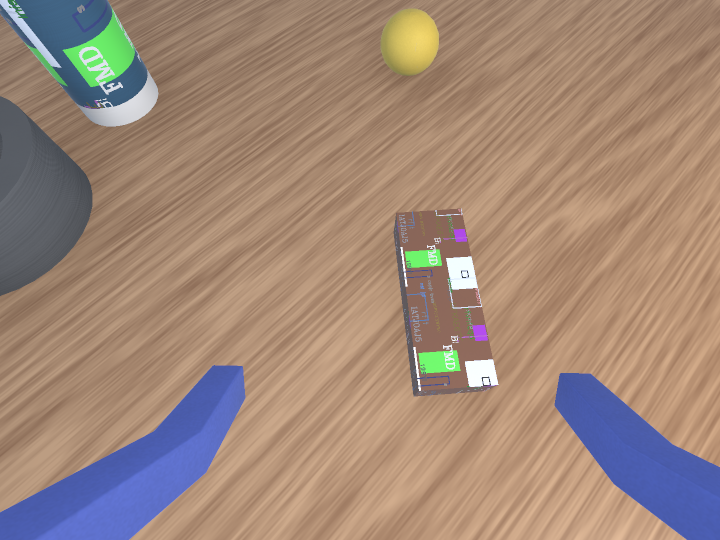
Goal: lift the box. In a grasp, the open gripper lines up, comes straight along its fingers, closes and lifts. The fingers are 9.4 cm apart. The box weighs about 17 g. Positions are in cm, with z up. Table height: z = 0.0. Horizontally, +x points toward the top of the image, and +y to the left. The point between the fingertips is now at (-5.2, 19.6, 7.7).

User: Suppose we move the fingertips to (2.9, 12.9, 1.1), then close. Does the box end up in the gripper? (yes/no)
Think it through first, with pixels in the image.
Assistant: Open fingertips: (420, 247) and (596, 250)
Their height above the table: 1.1 cm
Way in: a finger hits the box at (423, 266).
Answer: no
